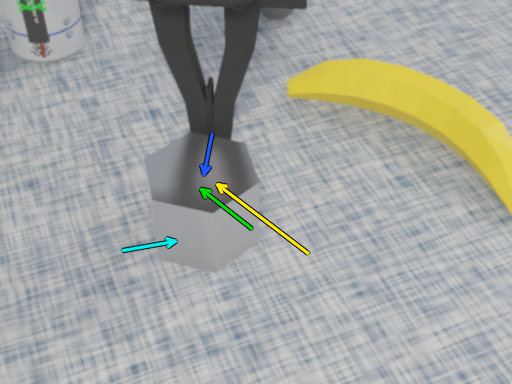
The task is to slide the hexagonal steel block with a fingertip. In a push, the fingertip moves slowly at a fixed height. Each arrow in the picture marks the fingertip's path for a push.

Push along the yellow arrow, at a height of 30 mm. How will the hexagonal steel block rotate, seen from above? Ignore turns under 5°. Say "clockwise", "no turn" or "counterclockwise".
counterclockwise

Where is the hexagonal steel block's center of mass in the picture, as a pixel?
(202, 201)
